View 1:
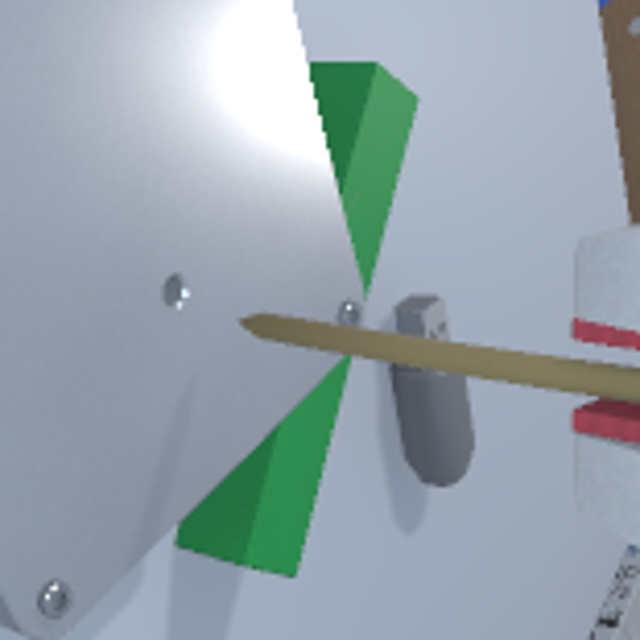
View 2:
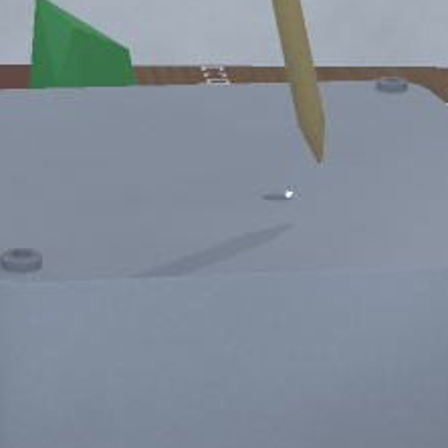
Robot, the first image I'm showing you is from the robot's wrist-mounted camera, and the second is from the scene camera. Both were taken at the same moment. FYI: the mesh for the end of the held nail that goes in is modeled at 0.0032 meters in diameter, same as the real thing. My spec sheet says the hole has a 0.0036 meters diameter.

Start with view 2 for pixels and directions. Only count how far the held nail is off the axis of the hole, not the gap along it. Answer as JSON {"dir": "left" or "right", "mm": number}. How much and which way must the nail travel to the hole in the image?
{"dir": "left", "mm": 4.8}
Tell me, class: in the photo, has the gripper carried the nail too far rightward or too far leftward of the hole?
It has carried it too far rightward.
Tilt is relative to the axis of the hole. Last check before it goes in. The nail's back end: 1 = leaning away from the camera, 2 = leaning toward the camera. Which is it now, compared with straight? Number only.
1
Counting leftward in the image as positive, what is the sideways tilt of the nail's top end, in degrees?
14.4°
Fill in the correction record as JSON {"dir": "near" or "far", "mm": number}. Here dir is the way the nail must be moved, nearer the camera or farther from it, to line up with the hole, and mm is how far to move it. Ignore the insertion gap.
{"dir": "far", "mm": 4.3}
